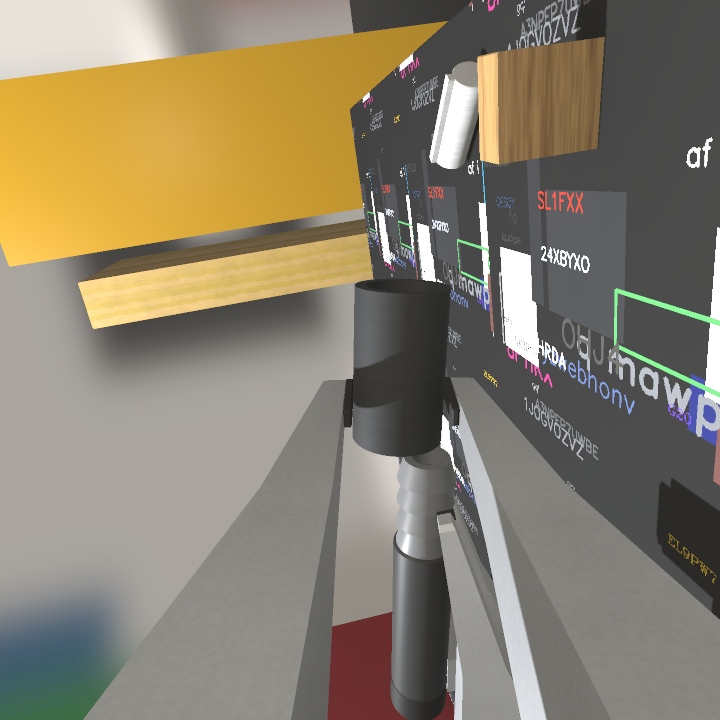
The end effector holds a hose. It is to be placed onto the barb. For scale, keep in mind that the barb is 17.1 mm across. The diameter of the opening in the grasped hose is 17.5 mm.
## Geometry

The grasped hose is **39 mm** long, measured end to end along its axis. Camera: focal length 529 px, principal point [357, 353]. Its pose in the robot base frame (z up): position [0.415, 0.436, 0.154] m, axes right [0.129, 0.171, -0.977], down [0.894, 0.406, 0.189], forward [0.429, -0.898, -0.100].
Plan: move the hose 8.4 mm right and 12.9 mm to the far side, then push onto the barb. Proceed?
Not yet. Swing the hose's rear end 5° to the near side, pivoting on its leading end. Then make that move, and push it straight on.
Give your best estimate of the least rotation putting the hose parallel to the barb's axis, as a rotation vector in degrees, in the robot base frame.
[0, 2, -4]
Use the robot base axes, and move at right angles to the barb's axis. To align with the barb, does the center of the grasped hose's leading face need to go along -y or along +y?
-y
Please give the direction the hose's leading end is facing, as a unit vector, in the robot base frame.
[0.98, 0.14, 0.17]
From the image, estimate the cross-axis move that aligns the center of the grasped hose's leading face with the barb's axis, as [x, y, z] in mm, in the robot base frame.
[2.1, -10.1, -11.5]
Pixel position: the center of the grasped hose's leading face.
[396, 436]
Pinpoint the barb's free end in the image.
[427, 456]
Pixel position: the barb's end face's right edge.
[450, 457]
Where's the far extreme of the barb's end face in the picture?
[426, 444]
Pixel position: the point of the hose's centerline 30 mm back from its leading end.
[401, 322]
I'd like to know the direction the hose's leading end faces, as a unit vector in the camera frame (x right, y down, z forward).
[-0.02, 0.96, 0.28]
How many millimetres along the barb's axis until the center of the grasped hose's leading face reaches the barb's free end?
13.4 mm
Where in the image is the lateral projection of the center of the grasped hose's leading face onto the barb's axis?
[428, 414]
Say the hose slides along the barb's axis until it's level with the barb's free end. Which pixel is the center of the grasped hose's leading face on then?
[395, 481]
